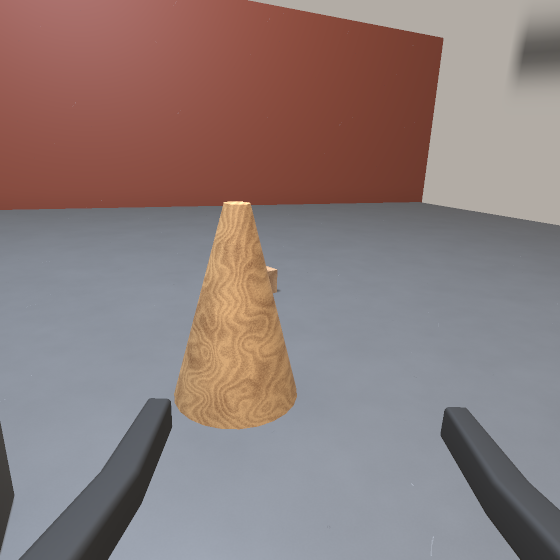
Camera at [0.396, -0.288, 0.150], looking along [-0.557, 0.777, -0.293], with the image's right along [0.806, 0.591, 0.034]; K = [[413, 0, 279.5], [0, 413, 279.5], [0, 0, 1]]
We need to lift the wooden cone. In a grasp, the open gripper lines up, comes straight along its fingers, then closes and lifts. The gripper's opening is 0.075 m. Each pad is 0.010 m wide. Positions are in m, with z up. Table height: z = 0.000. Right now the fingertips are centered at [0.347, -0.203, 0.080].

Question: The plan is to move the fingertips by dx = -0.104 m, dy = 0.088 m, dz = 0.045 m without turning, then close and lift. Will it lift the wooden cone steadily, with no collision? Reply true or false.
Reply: false

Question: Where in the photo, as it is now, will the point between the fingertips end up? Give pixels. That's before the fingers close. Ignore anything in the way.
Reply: [238, 198]

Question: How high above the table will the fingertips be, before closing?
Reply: 0.125 m

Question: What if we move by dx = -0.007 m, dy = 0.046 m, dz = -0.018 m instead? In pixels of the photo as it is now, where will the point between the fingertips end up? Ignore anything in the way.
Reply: [354, 395]

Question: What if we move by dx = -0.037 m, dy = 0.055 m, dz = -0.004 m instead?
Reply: [302, 332]

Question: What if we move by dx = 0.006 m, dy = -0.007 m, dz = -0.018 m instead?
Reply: [308, 497]

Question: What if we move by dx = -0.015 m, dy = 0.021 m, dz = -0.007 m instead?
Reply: [301, 390]

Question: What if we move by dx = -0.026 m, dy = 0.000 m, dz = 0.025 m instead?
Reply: [237, 312]

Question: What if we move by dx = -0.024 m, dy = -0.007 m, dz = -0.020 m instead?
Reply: [225, 454]

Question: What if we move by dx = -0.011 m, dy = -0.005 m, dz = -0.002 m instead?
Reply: [264, 417]

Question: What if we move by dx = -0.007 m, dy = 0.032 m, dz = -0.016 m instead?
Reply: [336, 406]
